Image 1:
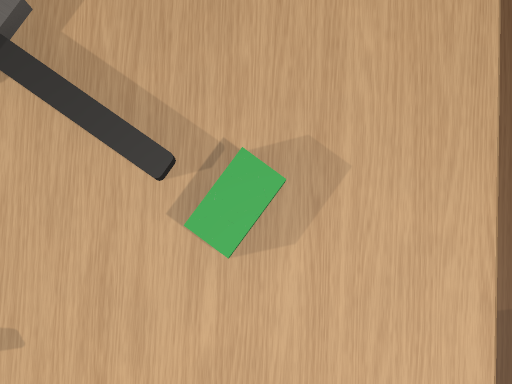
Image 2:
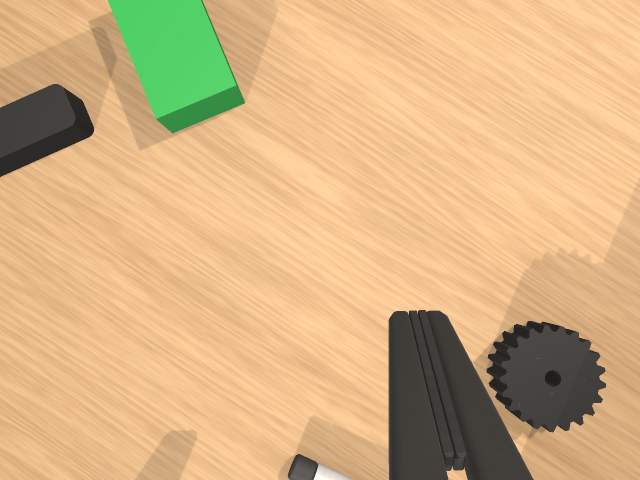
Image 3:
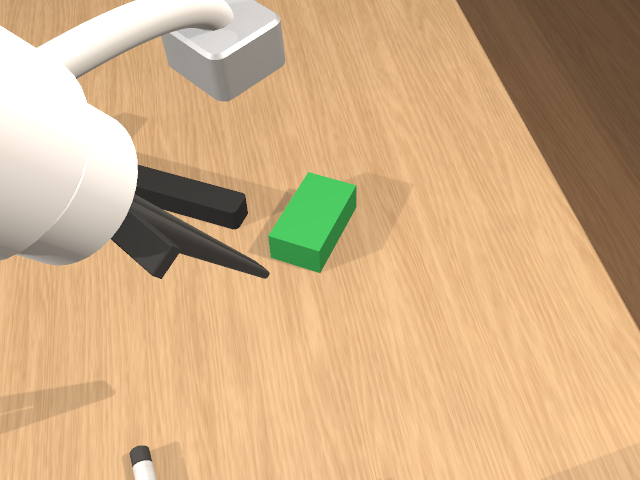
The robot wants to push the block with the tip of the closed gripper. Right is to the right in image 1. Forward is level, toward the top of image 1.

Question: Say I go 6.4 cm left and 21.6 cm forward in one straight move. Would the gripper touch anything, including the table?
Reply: No
